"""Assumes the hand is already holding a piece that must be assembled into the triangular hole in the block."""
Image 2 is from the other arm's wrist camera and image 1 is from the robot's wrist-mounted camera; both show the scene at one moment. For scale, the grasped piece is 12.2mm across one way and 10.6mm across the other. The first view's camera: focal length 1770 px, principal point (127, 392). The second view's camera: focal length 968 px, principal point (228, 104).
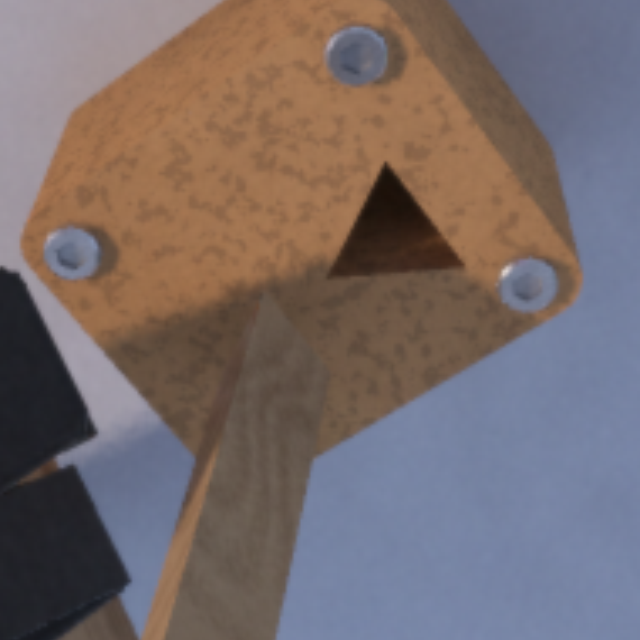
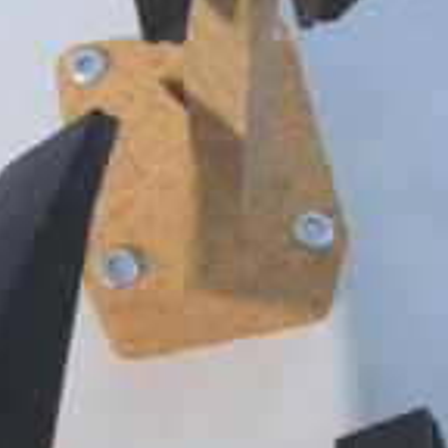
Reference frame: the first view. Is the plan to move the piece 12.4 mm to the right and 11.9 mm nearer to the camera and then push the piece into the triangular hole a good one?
No. Swing the piece's back end 5.1° to the right and 3.1° nearer to the camera, pivoting on its leading end. Then make that move, and push it straight in.
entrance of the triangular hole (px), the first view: (392, 236)
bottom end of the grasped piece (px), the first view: (272, 344)
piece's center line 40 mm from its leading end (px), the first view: (212, 570)
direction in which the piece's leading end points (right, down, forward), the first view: [0.20, -0.53, 0.82]
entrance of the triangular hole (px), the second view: (202, 92)
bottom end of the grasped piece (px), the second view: (232, 169)
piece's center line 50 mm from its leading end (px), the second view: (234, 25)
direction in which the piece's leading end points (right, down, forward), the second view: [0.00, 0.39, 0.92]
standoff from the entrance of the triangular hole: 3.3 mm
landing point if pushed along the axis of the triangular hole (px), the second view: (232, 178)
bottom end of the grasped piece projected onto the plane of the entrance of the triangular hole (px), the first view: (273, 330)
